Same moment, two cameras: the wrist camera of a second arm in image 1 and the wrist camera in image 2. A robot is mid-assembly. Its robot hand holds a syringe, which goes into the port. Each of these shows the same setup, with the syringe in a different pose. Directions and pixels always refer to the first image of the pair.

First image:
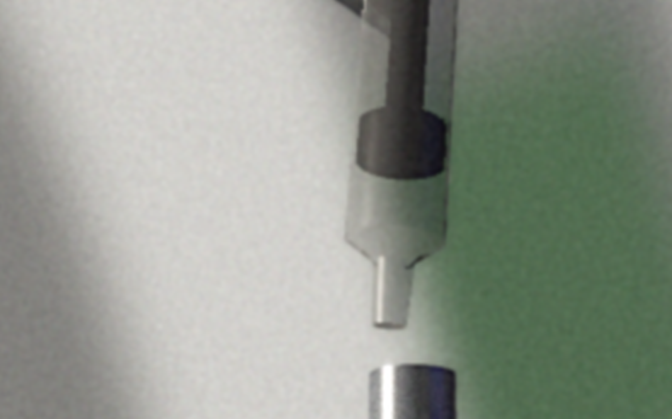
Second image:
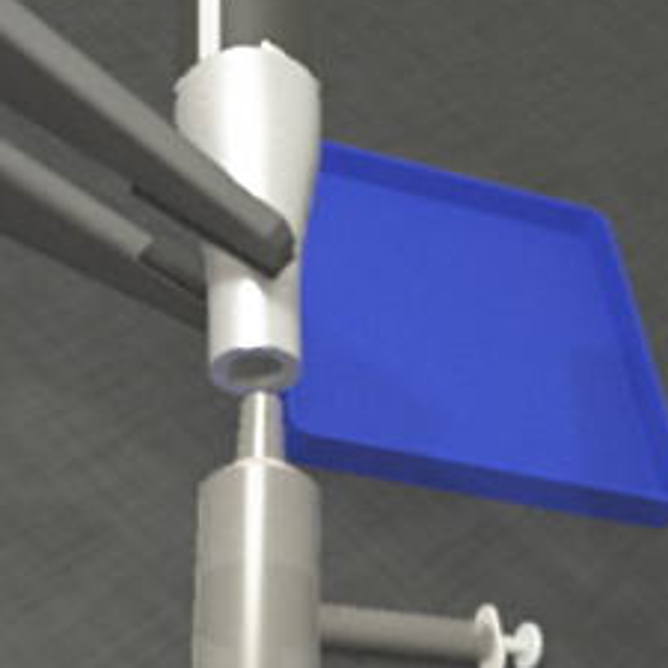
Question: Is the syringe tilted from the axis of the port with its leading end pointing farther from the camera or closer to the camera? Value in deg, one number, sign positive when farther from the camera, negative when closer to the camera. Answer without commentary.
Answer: +3

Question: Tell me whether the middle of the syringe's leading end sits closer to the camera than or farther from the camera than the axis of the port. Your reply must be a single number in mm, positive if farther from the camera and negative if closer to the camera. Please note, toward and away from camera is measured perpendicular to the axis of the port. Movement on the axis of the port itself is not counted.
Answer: +1

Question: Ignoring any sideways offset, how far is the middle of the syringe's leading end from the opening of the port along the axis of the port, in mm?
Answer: 6 mm

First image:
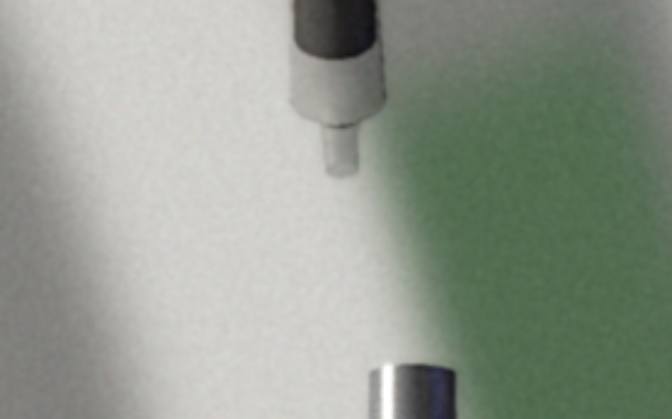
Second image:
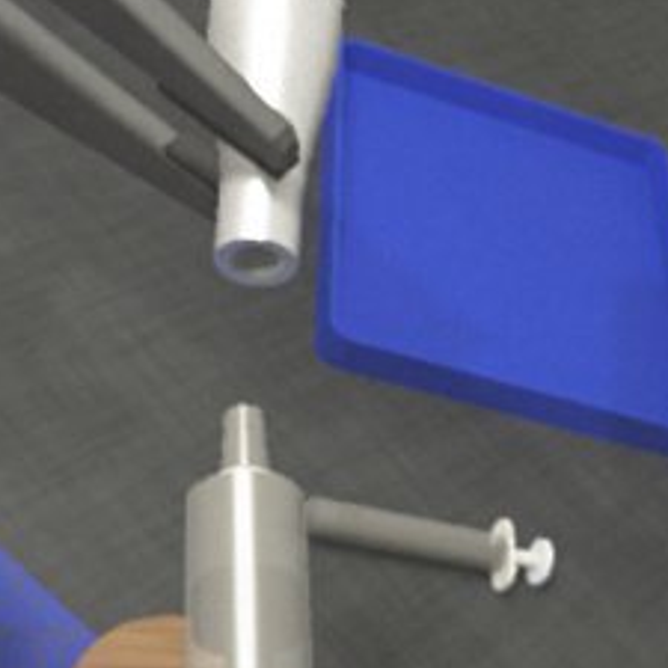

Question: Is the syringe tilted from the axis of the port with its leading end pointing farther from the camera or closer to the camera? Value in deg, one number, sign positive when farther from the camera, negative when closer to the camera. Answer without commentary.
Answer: -5

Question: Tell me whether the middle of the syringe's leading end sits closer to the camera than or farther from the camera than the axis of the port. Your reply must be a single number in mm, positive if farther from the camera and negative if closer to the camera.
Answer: +1

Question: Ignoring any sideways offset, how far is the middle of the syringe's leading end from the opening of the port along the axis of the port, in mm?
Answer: 29 mm

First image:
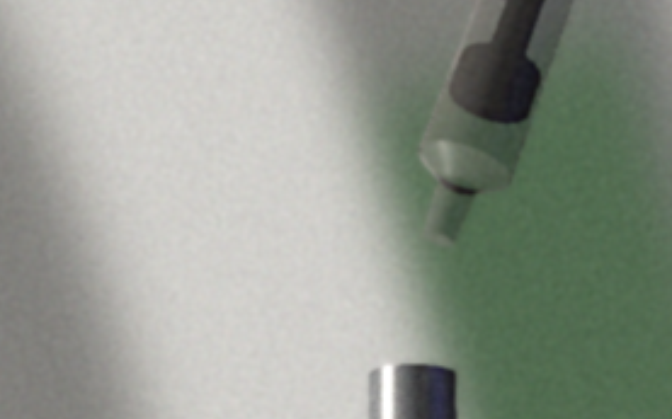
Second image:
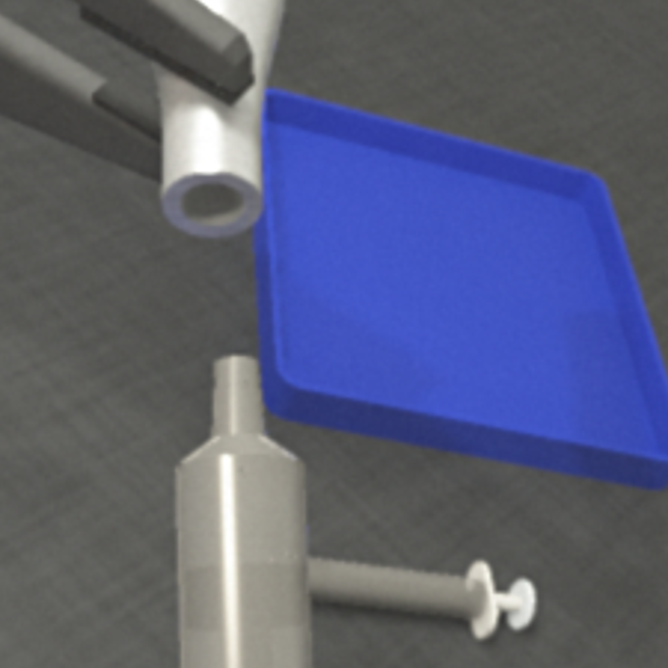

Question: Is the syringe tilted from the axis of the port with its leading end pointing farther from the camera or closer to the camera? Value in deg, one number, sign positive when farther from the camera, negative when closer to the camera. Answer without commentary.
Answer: -1

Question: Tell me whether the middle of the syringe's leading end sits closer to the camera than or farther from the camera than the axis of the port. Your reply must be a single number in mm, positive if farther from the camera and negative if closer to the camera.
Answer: +2

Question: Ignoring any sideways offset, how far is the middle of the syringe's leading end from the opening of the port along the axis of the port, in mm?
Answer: 19 mm

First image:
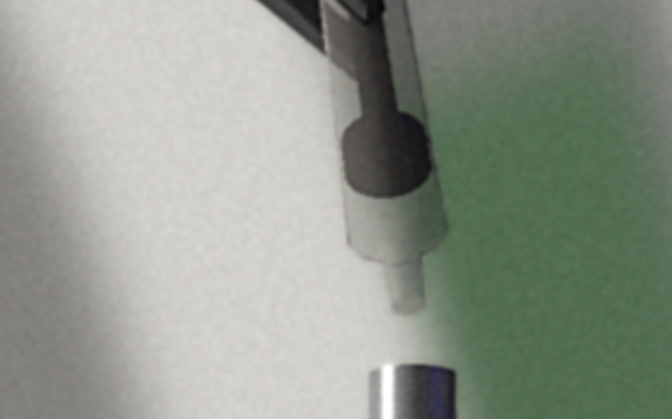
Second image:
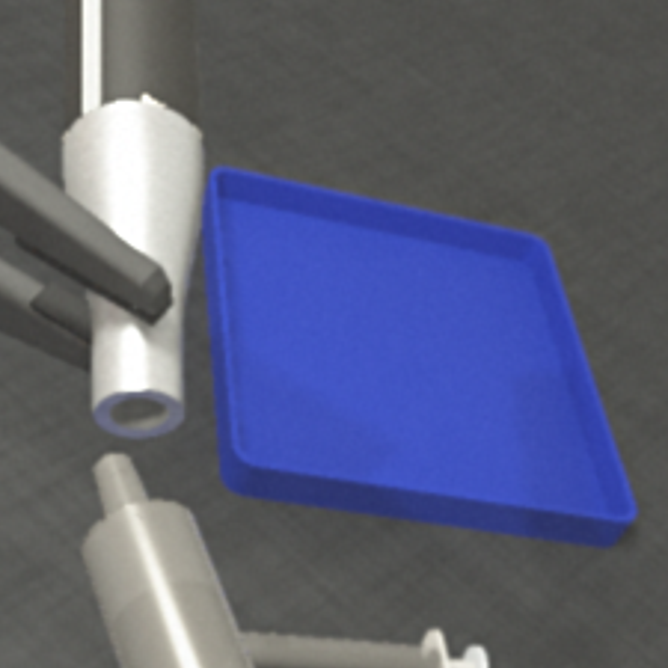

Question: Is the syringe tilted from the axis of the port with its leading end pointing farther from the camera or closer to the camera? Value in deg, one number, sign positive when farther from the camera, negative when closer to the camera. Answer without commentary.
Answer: -16

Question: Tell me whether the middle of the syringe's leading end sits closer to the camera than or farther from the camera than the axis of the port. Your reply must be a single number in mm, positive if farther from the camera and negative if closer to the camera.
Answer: -3

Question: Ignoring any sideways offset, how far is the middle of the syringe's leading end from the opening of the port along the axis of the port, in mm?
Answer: 8 mm
